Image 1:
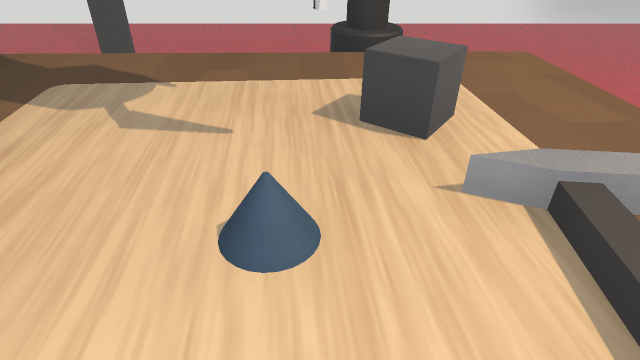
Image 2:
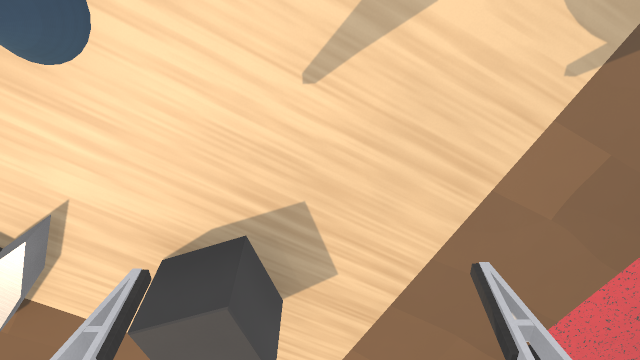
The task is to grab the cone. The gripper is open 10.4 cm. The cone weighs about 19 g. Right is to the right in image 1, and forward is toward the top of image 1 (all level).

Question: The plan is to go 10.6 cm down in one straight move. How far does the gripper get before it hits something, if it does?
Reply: About 8.4 cm
